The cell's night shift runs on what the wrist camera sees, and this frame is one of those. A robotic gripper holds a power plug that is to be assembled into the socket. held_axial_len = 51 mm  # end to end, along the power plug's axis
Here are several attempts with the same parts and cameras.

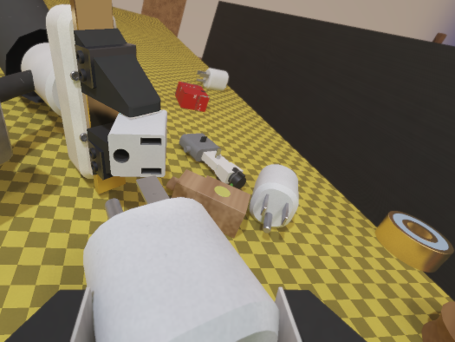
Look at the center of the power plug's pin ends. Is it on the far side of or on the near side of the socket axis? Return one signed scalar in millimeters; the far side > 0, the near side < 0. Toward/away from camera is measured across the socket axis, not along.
+4.1

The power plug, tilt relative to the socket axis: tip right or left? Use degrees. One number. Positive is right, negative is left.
-23

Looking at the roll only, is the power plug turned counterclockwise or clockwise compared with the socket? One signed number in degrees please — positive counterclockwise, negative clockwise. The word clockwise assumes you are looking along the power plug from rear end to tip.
+1

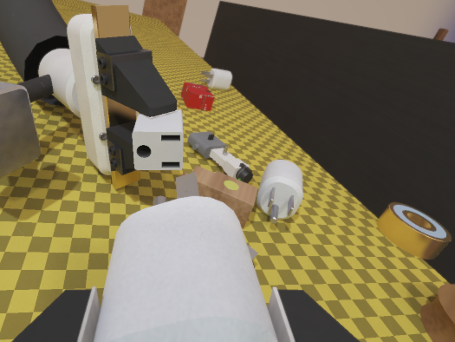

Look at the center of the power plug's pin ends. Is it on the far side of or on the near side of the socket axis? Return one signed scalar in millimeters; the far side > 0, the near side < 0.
+0.6

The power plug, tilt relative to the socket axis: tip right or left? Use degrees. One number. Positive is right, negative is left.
-1

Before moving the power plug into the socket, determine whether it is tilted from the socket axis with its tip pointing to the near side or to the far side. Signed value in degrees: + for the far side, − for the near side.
+1

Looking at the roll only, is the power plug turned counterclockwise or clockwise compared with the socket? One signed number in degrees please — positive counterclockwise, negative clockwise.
+20

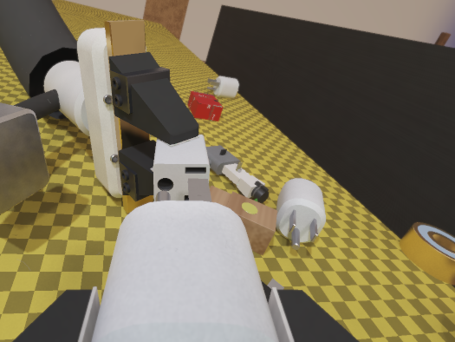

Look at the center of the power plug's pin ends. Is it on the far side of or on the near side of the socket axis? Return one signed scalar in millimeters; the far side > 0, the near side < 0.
-4.2

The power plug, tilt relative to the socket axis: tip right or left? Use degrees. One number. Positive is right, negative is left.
0

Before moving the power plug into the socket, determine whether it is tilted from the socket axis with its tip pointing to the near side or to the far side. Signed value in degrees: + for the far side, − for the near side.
0

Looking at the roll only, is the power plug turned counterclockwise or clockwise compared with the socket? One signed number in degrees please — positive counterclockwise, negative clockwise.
0

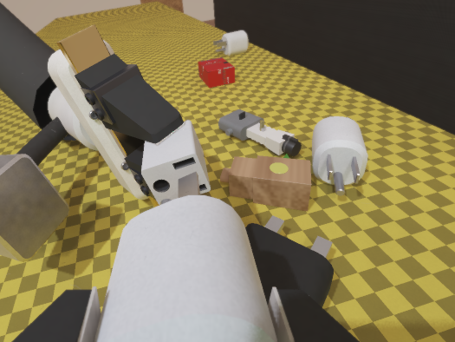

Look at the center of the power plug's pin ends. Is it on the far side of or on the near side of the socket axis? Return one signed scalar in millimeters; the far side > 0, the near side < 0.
-0.6

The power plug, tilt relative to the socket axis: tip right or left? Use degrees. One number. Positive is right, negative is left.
+2

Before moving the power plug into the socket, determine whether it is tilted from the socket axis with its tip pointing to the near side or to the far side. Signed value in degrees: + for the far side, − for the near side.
+6

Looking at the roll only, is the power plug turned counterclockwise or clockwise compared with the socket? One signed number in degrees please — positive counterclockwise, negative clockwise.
+7

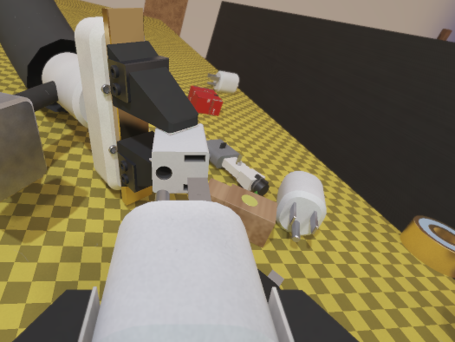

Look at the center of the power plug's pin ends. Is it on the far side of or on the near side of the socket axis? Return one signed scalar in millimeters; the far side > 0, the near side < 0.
0.0

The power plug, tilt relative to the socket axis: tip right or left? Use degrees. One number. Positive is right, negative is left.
0

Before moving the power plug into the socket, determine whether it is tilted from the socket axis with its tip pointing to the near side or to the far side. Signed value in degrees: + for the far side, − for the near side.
0

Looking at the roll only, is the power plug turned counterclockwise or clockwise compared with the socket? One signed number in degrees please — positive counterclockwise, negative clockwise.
0

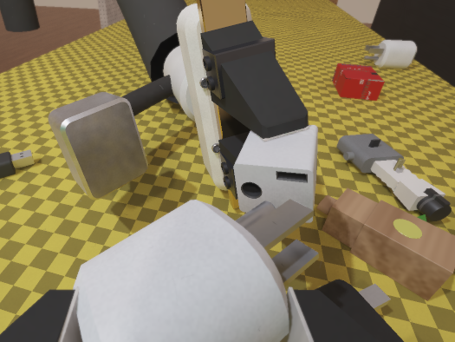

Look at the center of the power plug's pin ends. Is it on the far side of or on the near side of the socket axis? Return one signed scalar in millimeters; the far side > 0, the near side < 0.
+0.4

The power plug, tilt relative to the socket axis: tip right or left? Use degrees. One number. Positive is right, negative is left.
+33

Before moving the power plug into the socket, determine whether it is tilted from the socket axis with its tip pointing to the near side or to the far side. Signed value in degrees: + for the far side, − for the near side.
-8

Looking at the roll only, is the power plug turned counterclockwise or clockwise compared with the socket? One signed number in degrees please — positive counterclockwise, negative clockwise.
+7

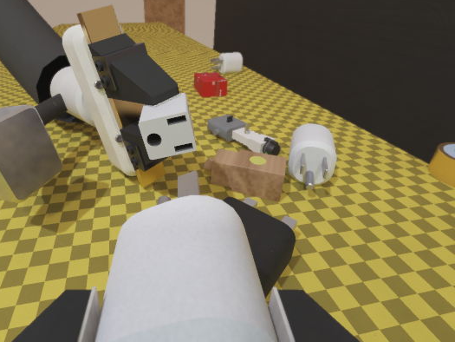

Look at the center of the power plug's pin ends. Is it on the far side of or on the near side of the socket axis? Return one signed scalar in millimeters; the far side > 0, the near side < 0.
+6.6

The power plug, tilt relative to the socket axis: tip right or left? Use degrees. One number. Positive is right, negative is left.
0

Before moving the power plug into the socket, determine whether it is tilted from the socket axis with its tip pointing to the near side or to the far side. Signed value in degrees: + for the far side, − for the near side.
0

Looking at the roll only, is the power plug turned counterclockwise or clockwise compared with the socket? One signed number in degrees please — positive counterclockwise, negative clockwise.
+10

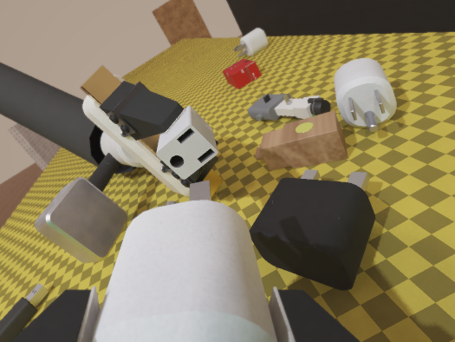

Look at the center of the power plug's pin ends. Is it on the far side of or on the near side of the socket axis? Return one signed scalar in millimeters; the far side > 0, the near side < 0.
+2.2

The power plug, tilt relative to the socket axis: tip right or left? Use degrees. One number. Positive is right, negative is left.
+2

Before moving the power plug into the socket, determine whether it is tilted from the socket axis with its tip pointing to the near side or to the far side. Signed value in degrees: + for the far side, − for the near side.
+2

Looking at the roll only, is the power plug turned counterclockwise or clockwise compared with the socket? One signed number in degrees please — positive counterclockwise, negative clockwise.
-28
